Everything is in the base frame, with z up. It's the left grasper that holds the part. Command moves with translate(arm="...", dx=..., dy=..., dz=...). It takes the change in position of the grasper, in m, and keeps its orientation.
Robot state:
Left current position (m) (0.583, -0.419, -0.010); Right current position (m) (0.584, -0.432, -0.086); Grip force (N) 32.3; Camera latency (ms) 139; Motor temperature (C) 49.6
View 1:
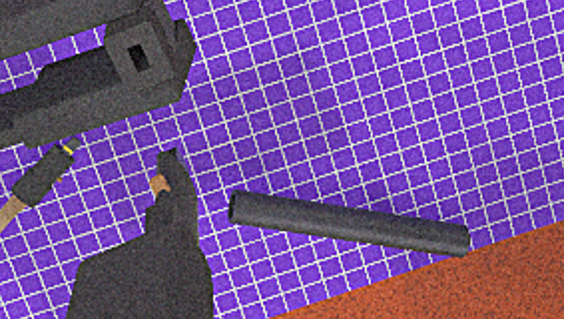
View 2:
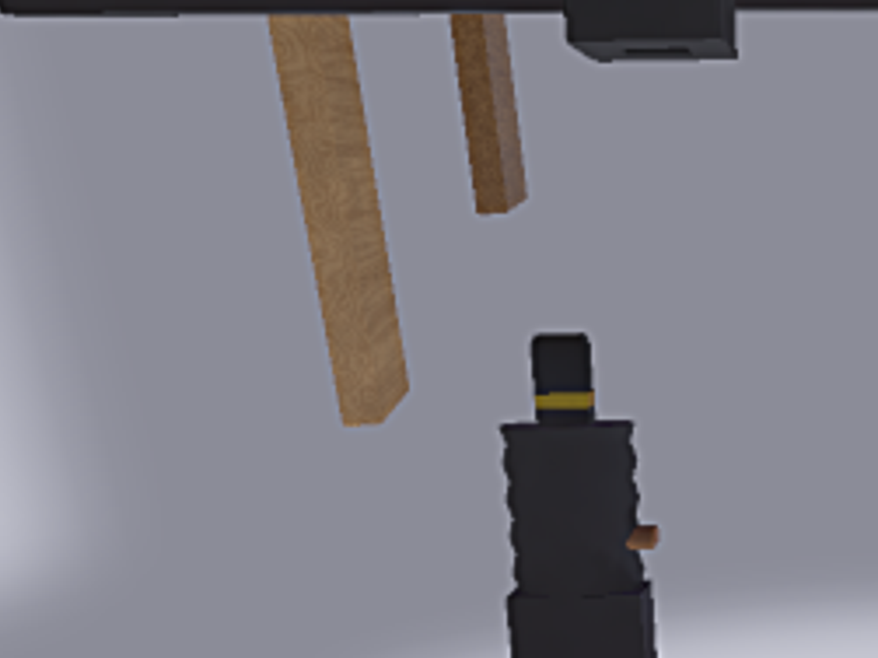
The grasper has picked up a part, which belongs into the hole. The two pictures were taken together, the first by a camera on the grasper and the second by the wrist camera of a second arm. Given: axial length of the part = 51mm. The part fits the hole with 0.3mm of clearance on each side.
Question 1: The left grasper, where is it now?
(0.583, -0.419, -0.010)
